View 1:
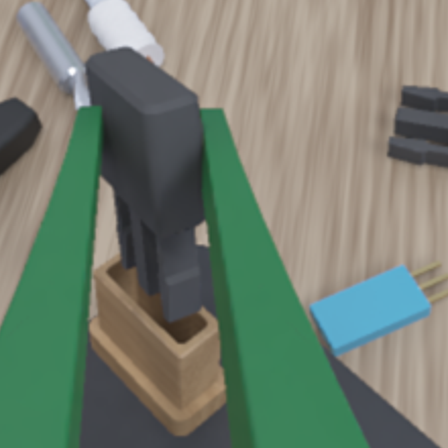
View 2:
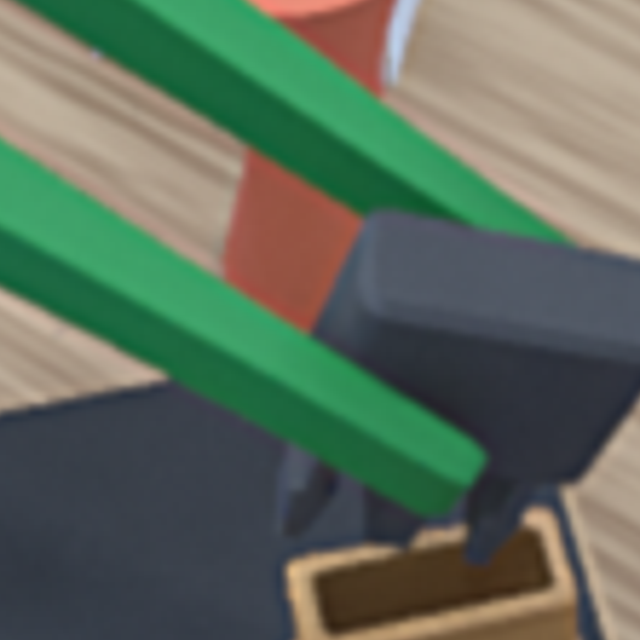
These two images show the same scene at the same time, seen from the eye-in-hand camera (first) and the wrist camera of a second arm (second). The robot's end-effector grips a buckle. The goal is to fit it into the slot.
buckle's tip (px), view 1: (160, 286)
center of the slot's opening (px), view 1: (155, 296)
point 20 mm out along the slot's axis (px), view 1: (153, 229)
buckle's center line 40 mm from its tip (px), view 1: (138, 79)
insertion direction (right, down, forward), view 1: [0.04, 0.72, 0.70]
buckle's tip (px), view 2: (384, 518)
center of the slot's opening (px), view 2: (433, 580)
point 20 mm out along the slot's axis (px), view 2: (427, 462)
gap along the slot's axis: 9.3 mm
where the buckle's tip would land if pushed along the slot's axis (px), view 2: (388, 570)
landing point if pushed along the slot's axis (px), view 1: (160, 315)
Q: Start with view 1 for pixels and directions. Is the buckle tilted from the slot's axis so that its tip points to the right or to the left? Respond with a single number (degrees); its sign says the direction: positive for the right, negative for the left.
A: 4
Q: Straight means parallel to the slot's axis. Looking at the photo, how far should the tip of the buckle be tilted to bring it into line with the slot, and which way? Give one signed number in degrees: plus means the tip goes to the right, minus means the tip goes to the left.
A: -4°
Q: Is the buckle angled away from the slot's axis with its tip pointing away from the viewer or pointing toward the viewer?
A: toward
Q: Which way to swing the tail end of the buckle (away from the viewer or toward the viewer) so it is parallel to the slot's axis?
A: toward
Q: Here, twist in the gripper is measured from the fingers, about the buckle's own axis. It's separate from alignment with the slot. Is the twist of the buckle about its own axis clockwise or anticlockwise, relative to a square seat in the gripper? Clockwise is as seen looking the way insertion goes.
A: anticlockwise
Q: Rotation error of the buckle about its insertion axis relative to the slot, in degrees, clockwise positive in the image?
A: +14
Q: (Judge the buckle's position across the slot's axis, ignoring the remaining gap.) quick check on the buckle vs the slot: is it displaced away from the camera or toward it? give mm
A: toward the camera, 4.1 mm
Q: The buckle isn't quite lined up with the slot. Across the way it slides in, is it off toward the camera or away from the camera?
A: toward
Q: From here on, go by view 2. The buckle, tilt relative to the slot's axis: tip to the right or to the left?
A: left
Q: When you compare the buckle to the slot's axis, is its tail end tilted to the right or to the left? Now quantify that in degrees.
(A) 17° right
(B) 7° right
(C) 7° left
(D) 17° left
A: A
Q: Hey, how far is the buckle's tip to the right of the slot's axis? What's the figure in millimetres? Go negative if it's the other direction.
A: -4.0
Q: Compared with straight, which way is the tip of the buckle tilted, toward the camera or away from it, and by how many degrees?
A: Away from the camera, 5°
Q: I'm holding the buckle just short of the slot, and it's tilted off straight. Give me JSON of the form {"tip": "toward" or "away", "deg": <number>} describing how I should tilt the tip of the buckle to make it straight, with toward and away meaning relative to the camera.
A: {"tip": "toward", "deg": 5}
